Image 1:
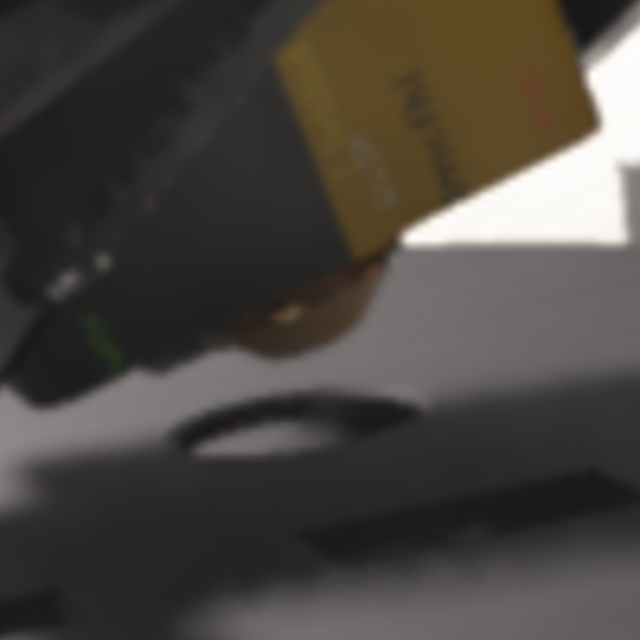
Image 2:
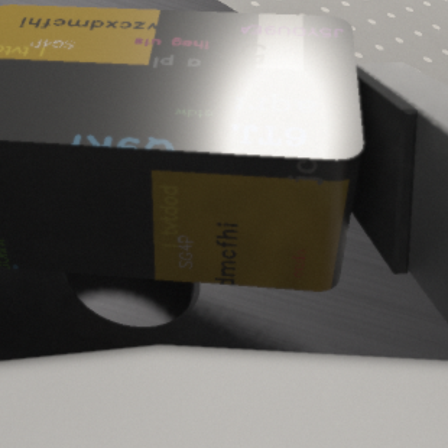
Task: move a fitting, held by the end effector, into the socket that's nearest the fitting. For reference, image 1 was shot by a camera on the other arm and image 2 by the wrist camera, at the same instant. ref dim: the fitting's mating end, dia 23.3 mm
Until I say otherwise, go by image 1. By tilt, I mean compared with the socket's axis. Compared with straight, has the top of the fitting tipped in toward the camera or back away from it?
It has tipped 8 degrees in toward the camera.

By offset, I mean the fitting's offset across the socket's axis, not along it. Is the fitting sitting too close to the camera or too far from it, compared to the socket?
Too far

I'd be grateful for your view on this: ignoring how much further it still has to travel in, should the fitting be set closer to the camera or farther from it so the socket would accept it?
closer

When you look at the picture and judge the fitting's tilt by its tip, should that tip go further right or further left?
The tip should go further left.

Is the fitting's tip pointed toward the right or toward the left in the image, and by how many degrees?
Toward the right, 14°

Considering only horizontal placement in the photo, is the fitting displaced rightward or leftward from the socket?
It's displaced rightward.
